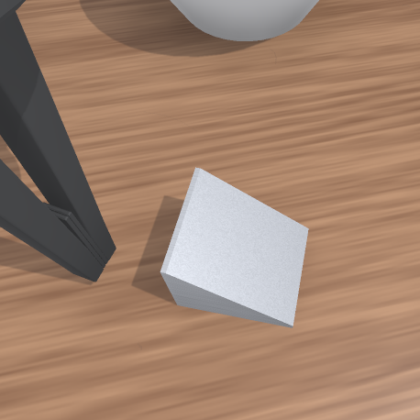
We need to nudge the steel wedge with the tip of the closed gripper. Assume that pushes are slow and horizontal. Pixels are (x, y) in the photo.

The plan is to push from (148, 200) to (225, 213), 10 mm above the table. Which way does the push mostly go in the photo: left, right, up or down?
right

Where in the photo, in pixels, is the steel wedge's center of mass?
(228, 251)

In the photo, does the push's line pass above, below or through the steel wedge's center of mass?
Above it

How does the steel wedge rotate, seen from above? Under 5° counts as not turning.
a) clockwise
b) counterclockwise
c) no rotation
a
